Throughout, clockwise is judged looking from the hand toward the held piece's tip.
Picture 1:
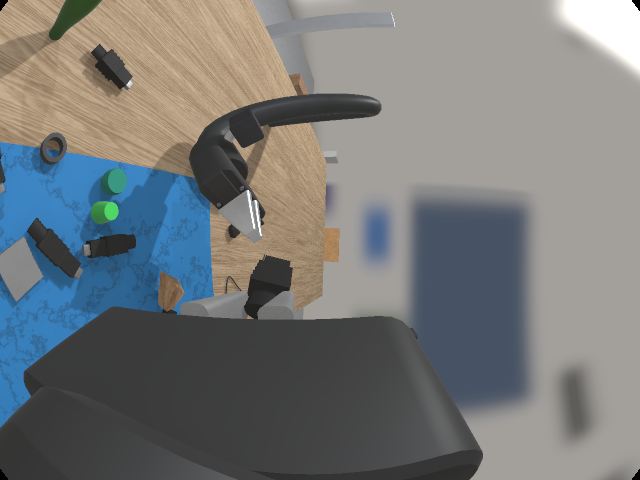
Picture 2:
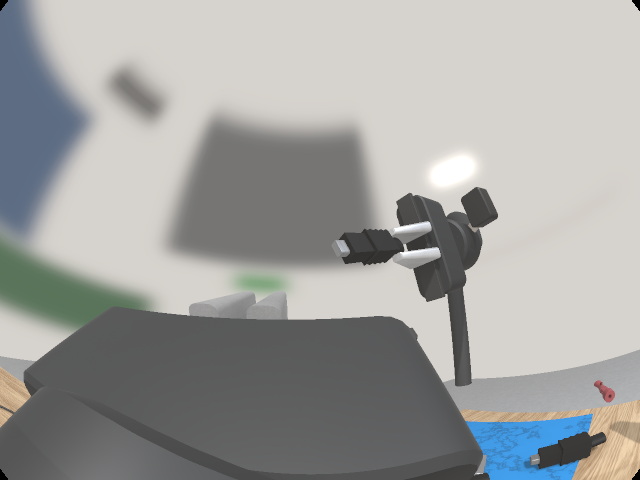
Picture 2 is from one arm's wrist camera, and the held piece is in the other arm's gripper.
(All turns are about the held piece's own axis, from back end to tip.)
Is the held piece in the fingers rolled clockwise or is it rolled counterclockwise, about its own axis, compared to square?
Clockwise
